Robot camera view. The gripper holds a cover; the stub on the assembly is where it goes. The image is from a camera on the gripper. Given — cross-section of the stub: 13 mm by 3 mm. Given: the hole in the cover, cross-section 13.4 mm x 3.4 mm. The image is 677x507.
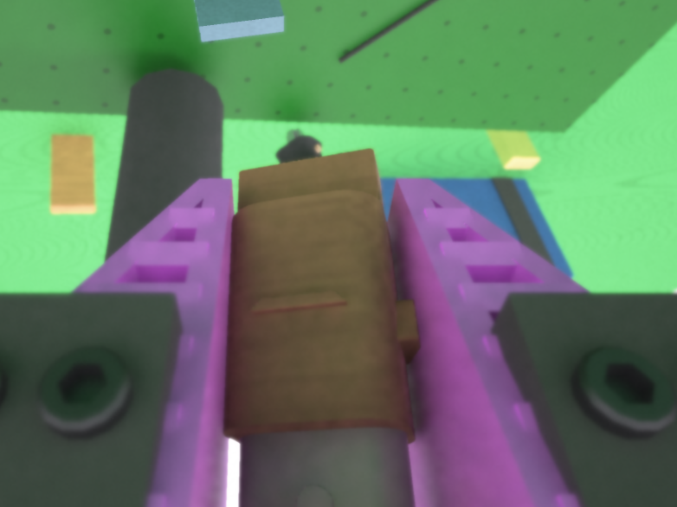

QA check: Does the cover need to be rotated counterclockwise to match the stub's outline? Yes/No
No

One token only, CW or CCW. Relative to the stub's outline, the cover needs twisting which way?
CW

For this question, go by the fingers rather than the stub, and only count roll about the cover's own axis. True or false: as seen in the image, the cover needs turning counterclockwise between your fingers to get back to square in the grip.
False

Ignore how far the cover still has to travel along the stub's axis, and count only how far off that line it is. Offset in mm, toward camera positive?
-1.2 mm

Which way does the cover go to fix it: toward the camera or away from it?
Toward the camera, 1.2 mm.

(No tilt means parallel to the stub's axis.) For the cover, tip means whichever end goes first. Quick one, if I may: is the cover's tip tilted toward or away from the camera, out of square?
Away

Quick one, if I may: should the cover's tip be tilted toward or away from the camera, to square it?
Toward

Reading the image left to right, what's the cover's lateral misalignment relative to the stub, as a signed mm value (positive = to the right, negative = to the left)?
+4.2 mm

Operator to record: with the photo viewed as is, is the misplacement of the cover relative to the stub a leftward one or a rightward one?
Rightward

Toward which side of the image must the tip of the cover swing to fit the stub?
Left
